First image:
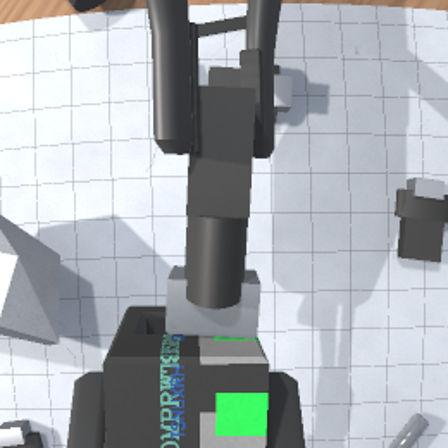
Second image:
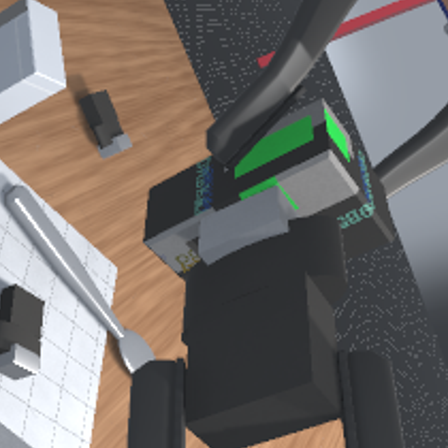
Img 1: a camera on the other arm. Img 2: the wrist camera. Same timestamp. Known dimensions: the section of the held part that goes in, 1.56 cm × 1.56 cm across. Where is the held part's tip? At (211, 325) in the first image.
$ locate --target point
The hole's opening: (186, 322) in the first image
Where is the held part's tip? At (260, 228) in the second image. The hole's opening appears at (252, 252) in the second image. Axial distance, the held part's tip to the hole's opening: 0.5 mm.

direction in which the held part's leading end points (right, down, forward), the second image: [-0.01, -0.73, 0.68]
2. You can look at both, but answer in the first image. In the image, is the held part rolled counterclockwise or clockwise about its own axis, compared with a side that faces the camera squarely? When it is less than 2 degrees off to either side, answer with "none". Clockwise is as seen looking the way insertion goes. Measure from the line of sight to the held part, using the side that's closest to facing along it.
none
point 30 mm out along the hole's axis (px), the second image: (255, 386)
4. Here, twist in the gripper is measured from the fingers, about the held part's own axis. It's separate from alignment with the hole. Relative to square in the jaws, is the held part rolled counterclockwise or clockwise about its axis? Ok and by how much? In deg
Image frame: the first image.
28 degrees counterclockwise
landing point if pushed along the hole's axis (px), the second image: (260, 226)
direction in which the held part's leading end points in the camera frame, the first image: [-0.04, 0.97, 0.25]
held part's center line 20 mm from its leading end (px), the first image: (217, 215)
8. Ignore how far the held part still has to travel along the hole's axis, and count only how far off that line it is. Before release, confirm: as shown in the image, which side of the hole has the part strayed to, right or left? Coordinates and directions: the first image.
Right
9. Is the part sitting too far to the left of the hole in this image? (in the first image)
No
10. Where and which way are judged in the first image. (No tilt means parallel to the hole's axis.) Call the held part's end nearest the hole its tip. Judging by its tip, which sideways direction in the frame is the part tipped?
Left
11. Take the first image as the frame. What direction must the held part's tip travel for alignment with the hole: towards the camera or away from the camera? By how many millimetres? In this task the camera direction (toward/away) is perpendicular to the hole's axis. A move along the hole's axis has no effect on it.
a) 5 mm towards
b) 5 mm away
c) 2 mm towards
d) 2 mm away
b
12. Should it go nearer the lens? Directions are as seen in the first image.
No
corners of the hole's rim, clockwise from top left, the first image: (145, 313), (226, 313), (231, 333), (140, 333)
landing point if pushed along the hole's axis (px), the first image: (211, 328)
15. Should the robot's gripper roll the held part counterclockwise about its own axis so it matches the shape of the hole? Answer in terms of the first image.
yes
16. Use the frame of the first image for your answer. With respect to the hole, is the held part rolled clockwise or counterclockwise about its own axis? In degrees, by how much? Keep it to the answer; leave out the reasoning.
3 degrees clockwise
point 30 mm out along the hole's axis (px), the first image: (185, 161)
